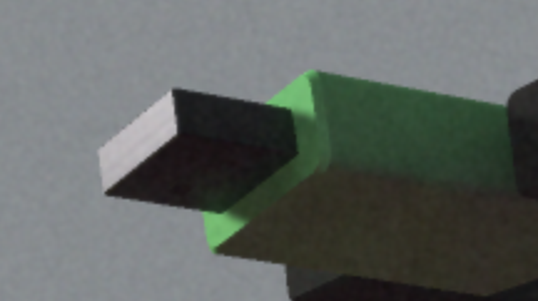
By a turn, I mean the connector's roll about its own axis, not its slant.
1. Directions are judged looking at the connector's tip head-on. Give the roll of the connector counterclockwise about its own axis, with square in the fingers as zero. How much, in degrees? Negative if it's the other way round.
5
